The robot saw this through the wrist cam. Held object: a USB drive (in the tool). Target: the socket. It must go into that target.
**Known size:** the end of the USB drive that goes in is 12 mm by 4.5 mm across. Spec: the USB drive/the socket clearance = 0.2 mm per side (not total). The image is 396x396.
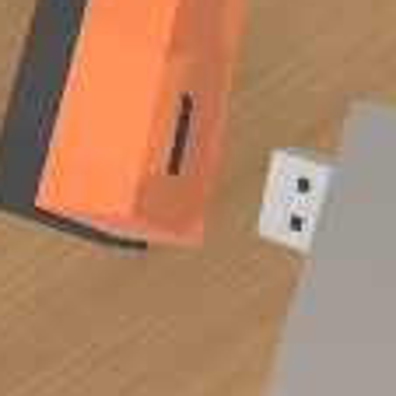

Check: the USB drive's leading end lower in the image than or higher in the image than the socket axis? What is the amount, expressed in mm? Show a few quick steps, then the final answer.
Tip at (272, 189), socket at (180, 135)
Gap along the axis ≈ 18.6 mm
Pushed straight in, it lands at (142, 176)
Its miss has a component of 44.9 px toward the bottom of the picture
Scale that way ≈ 6.92 px/mm
Offset = 44.9 / 6.92 = 6.5 mm
Final answer: lower, 6.5 mm
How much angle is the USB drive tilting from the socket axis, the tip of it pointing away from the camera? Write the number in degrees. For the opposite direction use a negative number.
13
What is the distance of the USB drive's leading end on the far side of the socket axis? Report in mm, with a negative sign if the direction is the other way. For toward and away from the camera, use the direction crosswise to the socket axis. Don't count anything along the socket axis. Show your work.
Tip at (272, 189), socket at (180, 135)
Gap along the axis ≈ 18.6 mm
Pushed straight in, it lands at (142, 176)
Its miss has a component of 31.6 px nearer to the camera
Scale that way ≈ 2.55 px/mm
Offset = 31.6 / 2.55 = 12.4 mm
Final answer: -12.4
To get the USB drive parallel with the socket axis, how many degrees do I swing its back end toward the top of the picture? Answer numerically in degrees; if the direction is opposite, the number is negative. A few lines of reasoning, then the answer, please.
Tip at (272, 189)
10 mm back along its center line: (335, 210)
If it were straight, that would be at (343, 196)
The difference has a component of 14.2 px toward the bottom of the picture
At about 7.58 px/mm, that's 14.2 / 7.58 = 1.9 mm
Its back end leans asin(1.9 / 10) = 11° that way, so its tip points toward the top of the picture
Final answer: 11
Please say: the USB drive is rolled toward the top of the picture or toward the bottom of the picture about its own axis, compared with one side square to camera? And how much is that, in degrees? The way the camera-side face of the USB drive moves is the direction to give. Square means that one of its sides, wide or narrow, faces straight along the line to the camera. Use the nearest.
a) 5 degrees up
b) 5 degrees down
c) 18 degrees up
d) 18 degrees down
d
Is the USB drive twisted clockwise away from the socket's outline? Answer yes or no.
No
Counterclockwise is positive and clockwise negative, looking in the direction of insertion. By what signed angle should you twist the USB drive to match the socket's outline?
-23°
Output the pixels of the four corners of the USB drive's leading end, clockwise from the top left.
(272, 149), (288, 145), (271, 228), (254, 234)
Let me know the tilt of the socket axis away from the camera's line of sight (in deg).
70 degrees
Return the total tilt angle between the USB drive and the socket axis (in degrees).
17 degrees
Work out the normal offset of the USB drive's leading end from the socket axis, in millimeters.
14.0 mm
